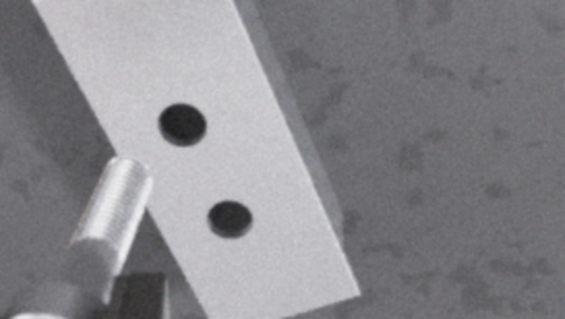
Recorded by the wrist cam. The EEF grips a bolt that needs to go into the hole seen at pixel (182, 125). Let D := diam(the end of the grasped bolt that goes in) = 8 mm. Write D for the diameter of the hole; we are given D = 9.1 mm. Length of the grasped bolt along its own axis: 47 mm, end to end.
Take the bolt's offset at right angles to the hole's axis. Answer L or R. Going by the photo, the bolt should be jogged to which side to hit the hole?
R
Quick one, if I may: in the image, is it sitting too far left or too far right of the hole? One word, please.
left
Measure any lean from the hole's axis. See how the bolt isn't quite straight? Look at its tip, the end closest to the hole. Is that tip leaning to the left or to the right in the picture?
Right
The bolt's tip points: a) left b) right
b
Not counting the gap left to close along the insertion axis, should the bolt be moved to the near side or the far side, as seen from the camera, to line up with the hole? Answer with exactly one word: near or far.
far
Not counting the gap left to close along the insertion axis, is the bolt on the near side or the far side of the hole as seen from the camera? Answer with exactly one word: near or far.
near
